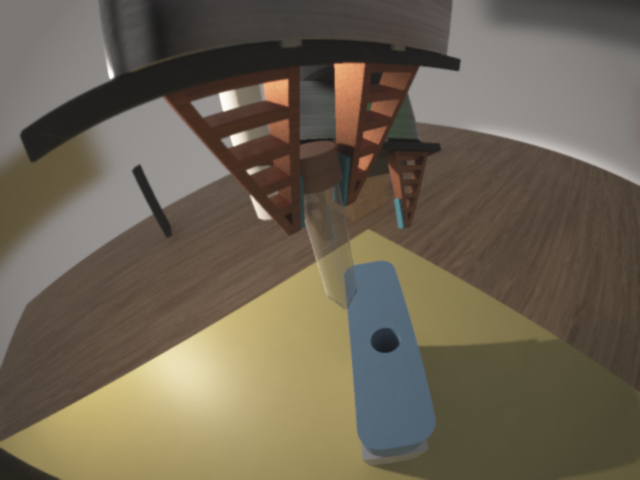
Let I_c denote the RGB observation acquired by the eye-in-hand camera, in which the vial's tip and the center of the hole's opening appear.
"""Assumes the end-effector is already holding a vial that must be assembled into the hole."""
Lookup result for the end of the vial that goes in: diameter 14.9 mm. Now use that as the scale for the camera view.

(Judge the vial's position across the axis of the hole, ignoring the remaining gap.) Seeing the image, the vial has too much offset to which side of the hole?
The left
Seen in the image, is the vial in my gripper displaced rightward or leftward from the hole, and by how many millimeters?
Leftward, 17.7 mm
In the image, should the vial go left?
No
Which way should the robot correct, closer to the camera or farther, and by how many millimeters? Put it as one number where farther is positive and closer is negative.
-13.6 mm
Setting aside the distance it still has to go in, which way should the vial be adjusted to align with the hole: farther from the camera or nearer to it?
Nearer
